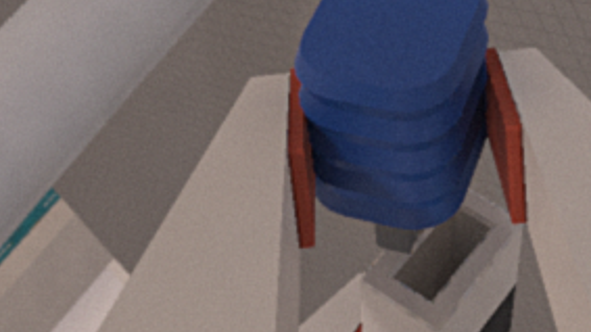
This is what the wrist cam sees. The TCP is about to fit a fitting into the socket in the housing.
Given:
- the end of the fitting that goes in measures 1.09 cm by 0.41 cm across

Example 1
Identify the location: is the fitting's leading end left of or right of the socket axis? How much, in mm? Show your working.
Tip at (408, 220), socket at (442, 249)
Gap along the axis ≈ 1.5 mm
Pushed straight in, it lands at (408, 227)
Its miss has a component of 35.0 px left
Scale that way ≈ 8.32 px/mm
Offset = 35.0 / 8.32 = 4.2 mm
Final answer: 4.2 mm left

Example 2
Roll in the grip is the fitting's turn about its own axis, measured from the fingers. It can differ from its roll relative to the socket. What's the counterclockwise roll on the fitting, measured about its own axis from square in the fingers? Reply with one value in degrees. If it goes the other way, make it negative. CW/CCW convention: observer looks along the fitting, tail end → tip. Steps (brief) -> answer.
Across its tip, its midline runs from (394, 217) to (422, 223)
Square in the fingers, that would run from (393, 221) to (423, 218)
So it's rolled about 23° clockwise
Final answer: -23

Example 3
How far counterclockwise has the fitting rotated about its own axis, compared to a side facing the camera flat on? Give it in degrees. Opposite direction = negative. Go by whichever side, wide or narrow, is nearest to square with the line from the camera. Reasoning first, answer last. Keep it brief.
Across its tip, its midline runs from (394, 217) to (422, 223)
Square to the camera, that would run from (393, 221) to (423, 218)
So it's rolled about 22° clockwise
Final answer: -22

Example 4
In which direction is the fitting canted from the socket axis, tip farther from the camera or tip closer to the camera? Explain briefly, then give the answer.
If it were straight, the fitting would be seen about 33° from end-on
It's seen about 38° from end-on
Its tail end leans 38 - 33 = 5° farther from the camera, so its tip points closer to the camera
Final answer: closer

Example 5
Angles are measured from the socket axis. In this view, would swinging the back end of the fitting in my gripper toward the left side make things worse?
Yes

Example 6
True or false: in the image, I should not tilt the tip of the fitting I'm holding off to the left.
False

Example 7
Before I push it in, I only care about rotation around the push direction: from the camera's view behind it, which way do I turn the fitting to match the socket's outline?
Clockwise

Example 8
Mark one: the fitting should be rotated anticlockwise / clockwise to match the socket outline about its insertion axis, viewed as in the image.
clockwise

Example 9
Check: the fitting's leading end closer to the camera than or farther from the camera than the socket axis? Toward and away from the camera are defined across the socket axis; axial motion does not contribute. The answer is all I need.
farther
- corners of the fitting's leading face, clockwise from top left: (406, 187), (434, 193), (410, 254), (381, 248)
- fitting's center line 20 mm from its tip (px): (399, 106)
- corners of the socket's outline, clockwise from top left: (453, 202), (491, 225), (431, 299), (392, 274)
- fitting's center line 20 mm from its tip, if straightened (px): (408, 118)
